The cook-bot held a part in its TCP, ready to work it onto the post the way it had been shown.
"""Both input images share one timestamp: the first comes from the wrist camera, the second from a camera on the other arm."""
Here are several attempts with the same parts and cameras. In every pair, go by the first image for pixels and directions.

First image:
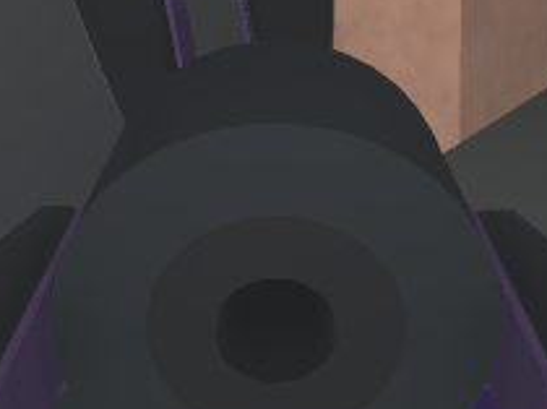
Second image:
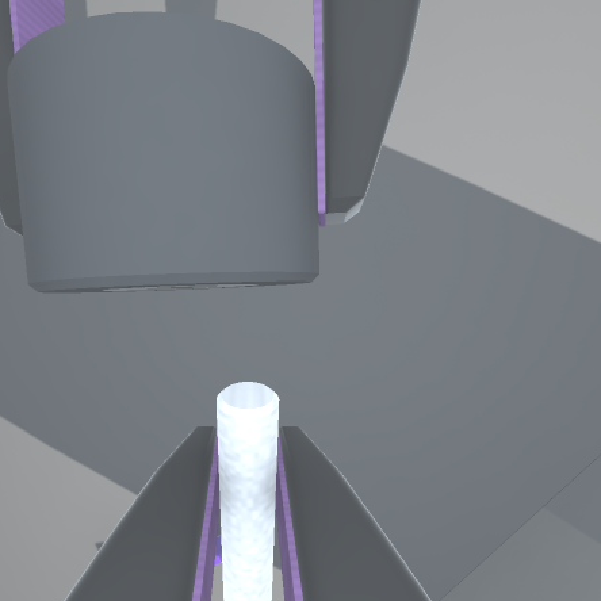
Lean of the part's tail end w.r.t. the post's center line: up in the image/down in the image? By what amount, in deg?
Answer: Down, 17 degrees
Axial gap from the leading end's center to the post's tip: 14.6 mm

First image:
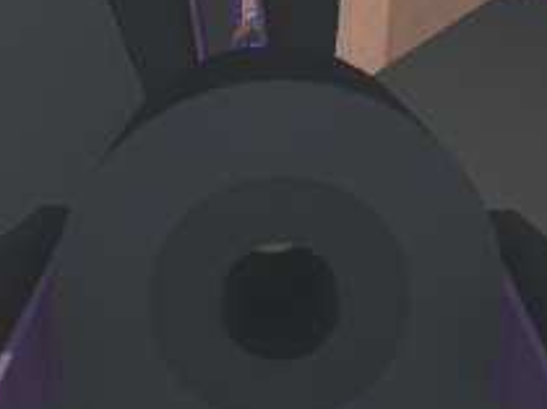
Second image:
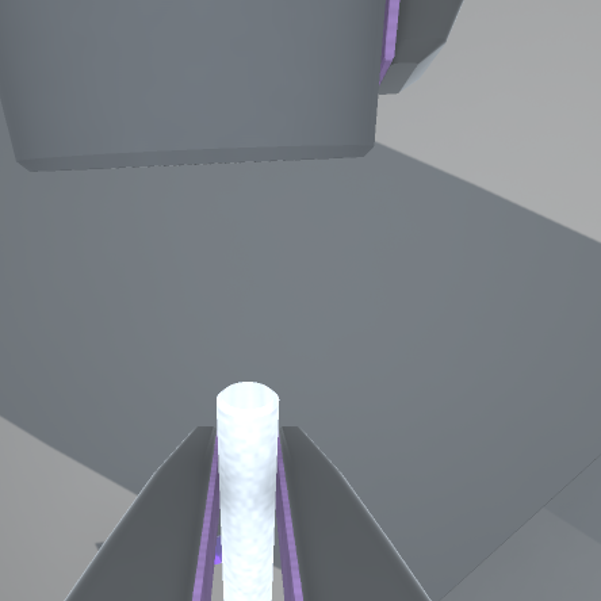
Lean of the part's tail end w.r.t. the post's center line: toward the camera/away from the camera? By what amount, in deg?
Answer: 0 degrees
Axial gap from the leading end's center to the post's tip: 28.1 mm
